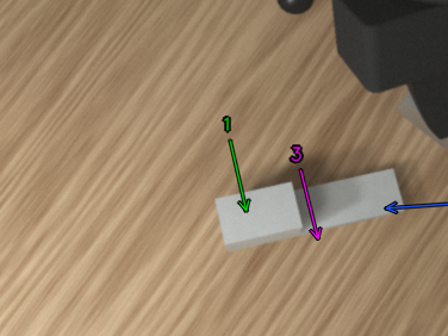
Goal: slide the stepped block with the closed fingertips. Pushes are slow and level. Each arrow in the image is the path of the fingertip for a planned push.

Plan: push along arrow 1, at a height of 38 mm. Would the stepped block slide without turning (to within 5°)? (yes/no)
no

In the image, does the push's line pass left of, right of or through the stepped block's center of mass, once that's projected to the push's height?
Left of it

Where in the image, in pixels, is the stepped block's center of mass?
(285, 213)

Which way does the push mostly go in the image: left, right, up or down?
down

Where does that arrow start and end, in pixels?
From (230, 140) to (246, 210)
